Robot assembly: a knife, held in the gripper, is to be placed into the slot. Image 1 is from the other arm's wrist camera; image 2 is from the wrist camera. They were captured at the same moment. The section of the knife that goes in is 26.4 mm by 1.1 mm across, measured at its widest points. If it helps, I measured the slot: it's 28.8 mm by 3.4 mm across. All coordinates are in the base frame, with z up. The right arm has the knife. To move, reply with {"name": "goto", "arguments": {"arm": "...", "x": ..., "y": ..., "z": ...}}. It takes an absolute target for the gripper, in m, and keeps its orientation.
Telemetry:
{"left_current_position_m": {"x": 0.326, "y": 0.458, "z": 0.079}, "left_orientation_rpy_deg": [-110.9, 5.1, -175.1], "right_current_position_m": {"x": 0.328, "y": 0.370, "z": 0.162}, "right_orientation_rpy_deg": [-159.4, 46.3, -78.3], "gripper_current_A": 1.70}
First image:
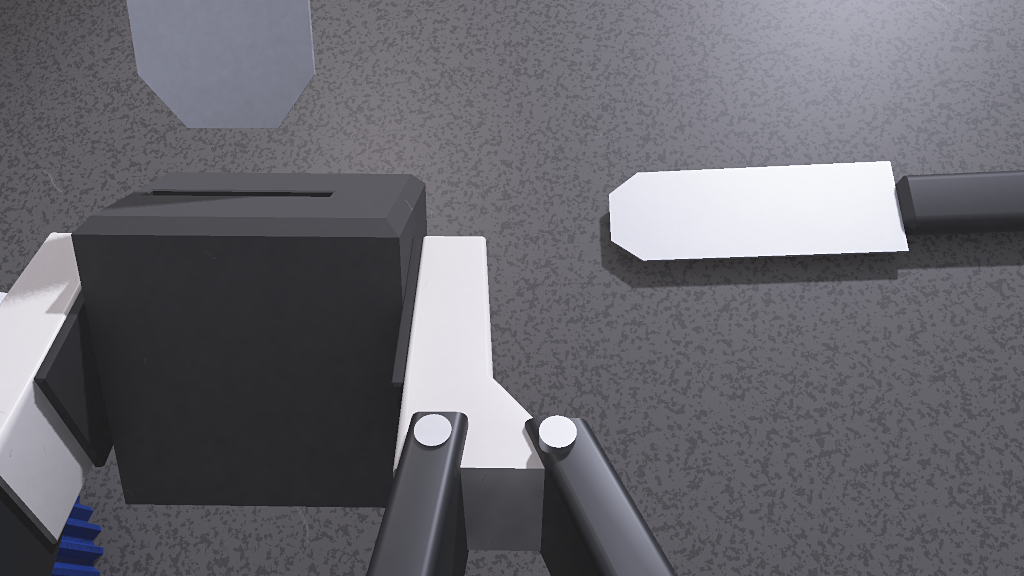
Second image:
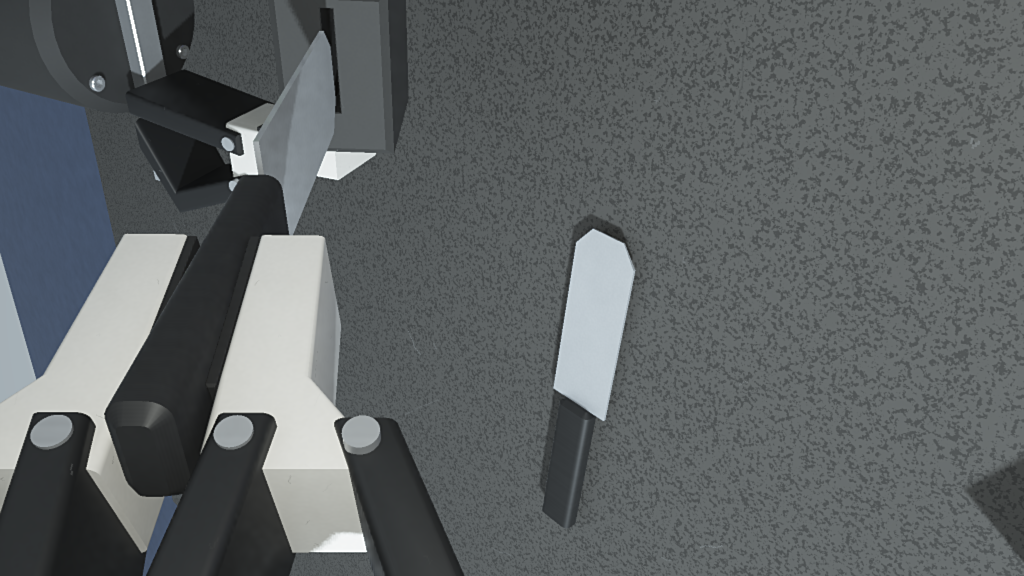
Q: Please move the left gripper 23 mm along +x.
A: {"name": "goto", "arguments": {"arm": "left", "x": 0.349, "y": 0.458, "z": 0.079}}
